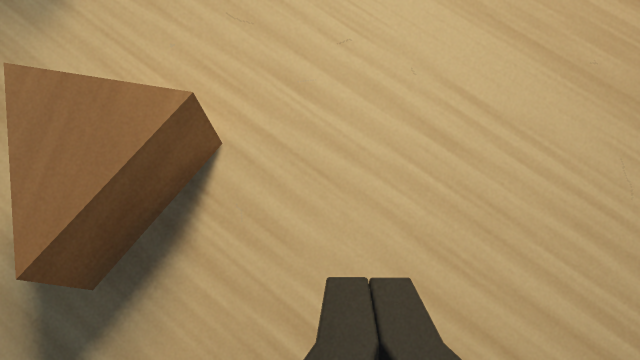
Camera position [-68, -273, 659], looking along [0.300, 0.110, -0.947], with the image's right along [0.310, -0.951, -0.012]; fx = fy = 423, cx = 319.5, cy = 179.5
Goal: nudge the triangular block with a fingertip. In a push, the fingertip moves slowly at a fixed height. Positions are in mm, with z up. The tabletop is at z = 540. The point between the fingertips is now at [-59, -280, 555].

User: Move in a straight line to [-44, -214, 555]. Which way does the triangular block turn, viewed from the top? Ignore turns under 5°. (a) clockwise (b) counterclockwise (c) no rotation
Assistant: b

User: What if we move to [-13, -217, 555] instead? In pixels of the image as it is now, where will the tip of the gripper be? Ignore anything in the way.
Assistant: [200, 62]

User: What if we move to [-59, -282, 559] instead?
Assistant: [377, 297]
